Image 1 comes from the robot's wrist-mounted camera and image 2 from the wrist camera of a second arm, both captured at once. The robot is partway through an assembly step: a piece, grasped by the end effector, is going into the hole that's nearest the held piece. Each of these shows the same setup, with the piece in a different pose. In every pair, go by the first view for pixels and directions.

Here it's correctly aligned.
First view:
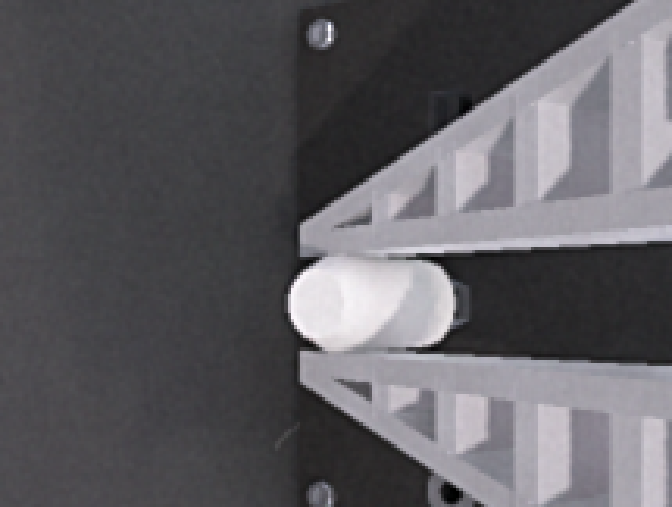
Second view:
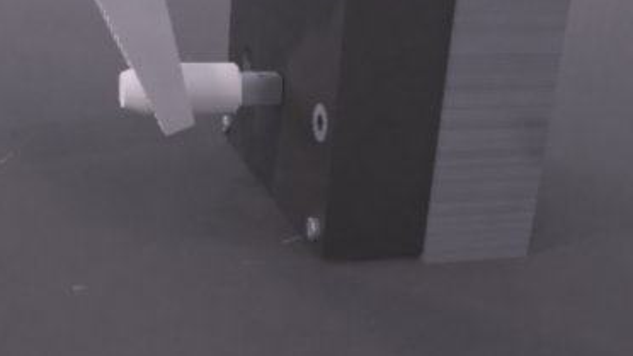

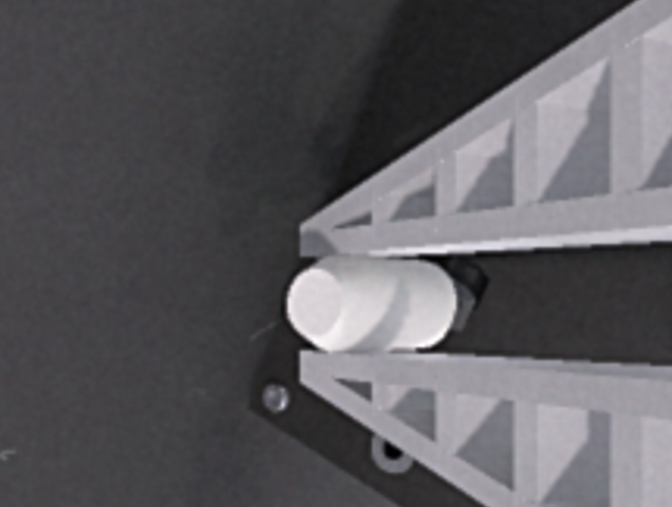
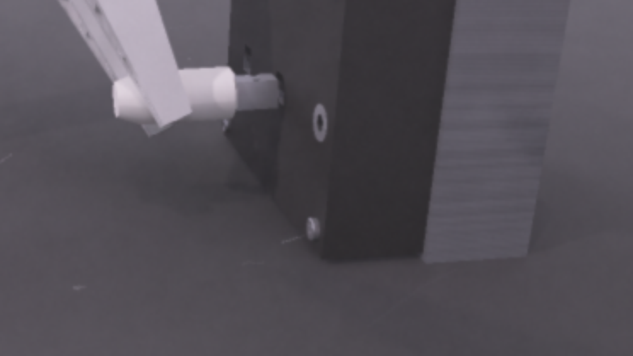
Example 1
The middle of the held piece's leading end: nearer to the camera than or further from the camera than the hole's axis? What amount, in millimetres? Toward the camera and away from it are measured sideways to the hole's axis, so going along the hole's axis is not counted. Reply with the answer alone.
1 mm further

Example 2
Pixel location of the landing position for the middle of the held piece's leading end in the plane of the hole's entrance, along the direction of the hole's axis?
(457, 304)

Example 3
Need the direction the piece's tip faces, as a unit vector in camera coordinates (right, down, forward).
[0.56, 0.01, 0.83]

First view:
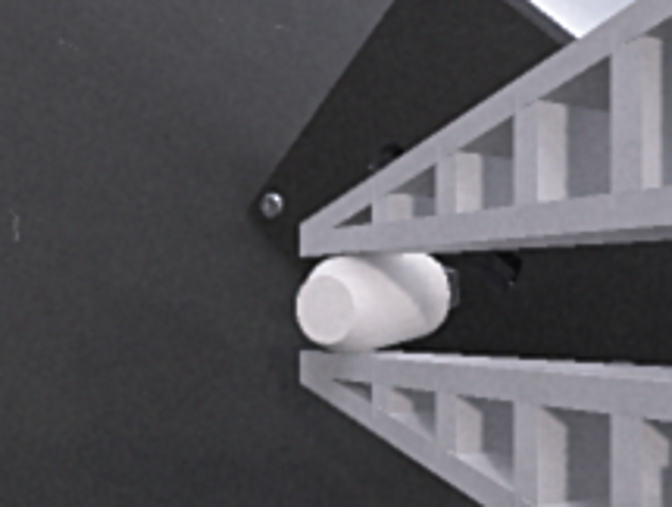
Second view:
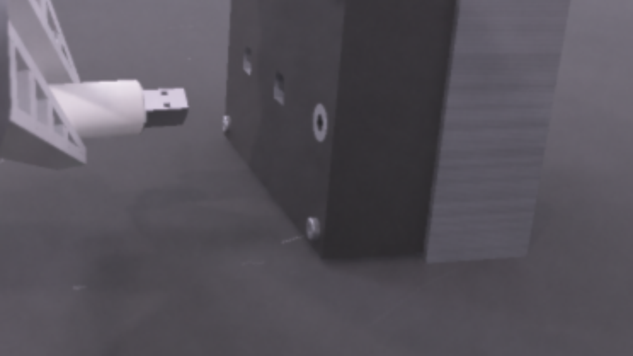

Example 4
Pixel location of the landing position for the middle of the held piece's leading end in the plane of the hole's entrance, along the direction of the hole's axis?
(499, 290)

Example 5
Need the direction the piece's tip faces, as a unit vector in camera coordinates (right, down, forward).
[0.48, -0.08, 0.87]
